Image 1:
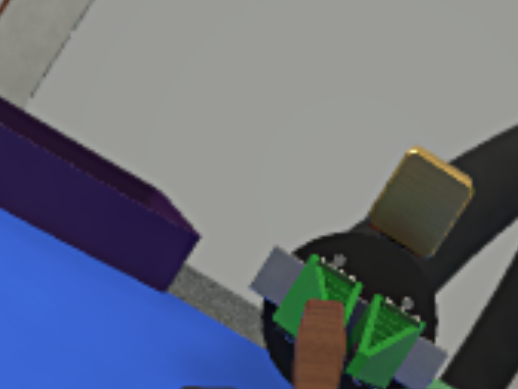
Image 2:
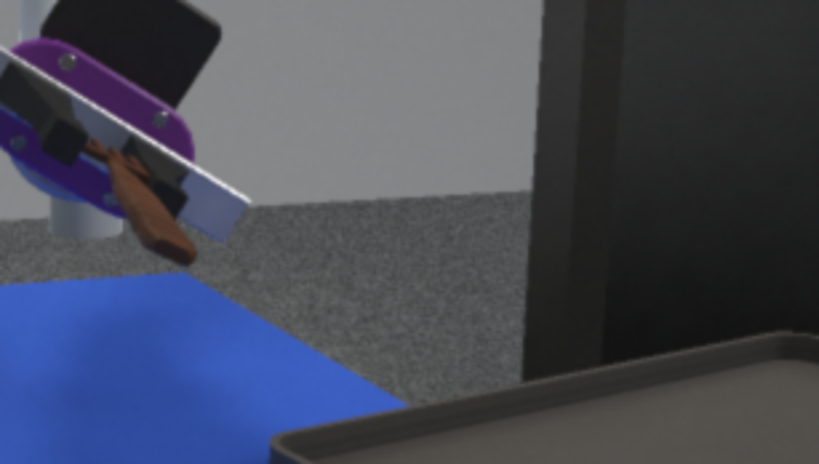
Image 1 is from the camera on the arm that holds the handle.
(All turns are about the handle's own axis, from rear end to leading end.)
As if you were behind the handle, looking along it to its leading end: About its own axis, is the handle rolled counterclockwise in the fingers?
no

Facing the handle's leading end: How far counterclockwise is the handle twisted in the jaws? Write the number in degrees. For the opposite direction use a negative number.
+5.3

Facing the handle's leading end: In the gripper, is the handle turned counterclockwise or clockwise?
counterclockwise
